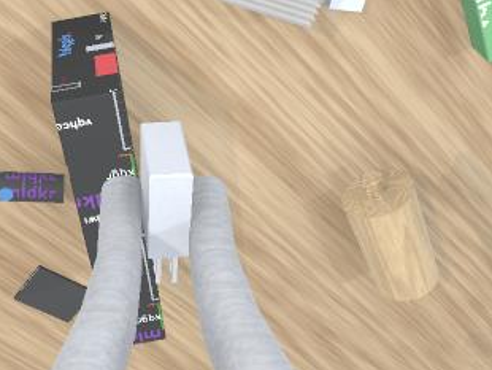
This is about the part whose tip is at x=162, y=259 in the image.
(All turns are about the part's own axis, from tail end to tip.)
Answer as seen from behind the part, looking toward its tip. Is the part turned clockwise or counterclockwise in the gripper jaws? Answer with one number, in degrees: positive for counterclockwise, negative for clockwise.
5
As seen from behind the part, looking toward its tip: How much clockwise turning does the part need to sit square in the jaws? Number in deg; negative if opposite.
5
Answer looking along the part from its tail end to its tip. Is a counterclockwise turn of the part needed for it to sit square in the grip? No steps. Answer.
no
